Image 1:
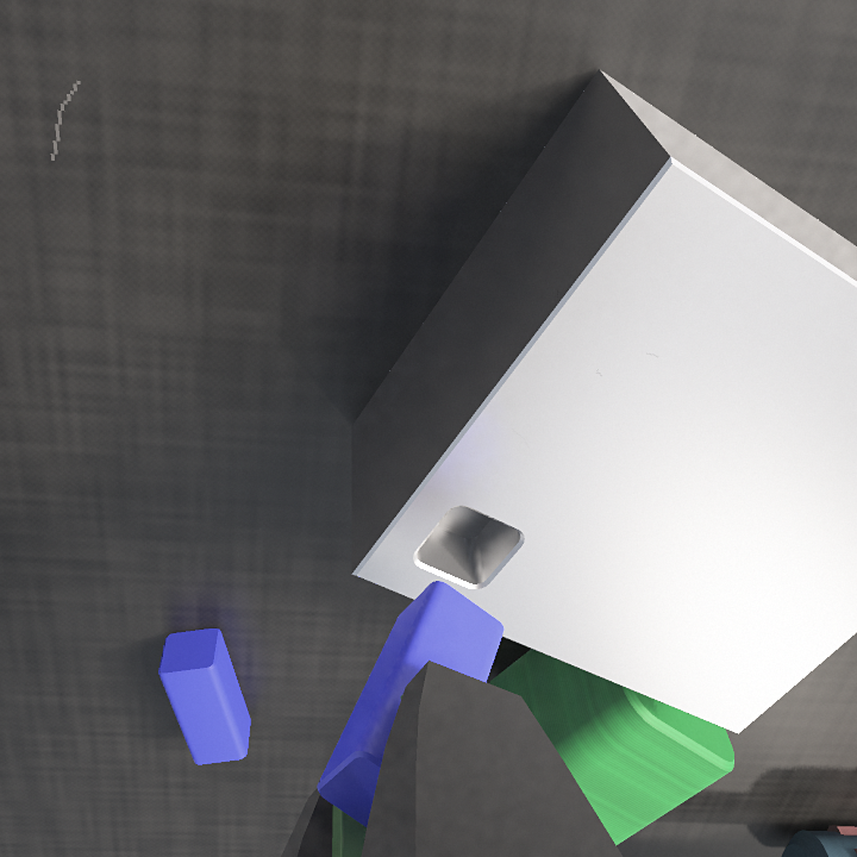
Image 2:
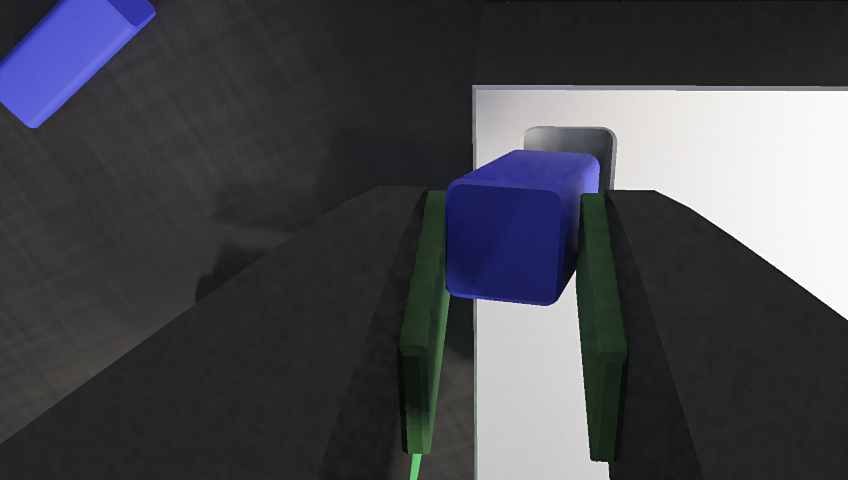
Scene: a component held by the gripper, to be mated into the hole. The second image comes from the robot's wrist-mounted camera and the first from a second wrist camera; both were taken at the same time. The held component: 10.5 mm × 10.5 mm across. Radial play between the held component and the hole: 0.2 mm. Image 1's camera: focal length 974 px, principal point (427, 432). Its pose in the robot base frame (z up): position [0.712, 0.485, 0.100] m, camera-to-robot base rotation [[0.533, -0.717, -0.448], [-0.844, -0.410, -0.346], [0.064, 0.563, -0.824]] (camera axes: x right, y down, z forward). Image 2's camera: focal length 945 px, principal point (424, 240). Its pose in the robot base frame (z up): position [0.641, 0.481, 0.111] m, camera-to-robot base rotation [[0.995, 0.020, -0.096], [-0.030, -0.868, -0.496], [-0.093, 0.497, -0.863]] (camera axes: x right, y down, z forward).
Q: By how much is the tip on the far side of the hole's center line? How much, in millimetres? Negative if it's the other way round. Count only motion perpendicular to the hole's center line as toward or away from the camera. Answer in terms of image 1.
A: 0

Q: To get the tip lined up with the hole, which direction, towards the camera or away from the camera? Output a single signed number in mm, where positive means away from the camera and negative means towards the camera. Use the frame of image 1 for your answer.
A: 0

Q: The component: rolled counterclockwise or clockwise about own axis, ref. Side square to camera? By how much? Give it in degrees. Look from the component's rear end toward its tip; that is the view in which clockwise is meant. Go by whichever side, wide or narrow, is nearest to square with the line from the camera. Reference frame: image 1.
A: Clockwise, 17.2°

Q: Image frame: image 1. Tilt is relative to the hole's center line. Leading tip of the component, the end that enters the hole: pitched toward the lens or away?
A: Away

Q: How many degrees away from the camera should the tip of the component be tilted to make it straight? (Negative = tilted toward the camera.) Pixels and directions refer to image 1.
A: -3.1°

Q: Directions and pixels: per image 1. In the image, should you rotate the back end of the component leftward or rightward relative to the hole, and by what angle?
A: Rightward, 21.1°

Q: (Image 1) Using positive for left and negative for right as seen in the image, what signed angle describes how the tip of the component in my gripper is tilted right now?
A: -21.1°

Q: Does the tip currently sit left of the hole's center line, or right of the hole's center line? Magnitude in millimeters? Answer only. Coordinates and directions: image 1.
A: Left, 3 mm

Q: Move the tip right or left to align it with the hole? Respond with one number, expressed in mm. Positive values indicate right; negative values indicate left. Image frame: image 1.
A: 3

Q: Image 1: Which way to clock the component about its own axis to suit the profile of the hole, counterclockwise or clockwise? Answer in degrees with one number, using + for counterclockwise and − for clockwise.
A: 0.1

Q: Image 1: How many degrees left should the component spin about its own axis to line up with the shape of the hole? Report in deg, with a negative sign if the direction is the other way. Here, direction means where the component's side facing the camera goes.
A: 0.1
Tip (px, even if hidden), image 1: (450, 622)
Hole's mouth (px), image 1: (468, 548)
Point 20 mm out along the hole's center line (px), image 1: (486, 665)
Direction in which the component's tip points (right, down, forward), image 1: [0.30, -0.53, 0.79]
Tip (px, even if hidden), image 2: (549, 198)
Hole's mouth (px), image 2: (566, 170)
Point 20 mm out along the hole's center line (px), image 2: (574, 253)
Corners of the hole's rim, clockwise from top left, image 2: (523, 129), (614, 130), (608, 210), (521, 208)
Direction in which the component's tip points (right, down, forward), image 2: [0.28, -0.19, 0.94]
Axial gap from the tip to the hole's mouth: 12 mm
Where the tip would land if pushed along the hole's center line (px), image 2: (547, 152)
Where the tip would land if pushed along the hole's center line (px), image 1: (442, 554)

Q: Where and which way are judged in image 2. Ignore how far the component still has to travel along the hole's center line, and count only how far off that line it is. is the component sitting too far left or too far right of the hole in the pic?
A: too far left

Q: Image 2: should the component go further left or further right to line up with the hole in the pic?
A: further right
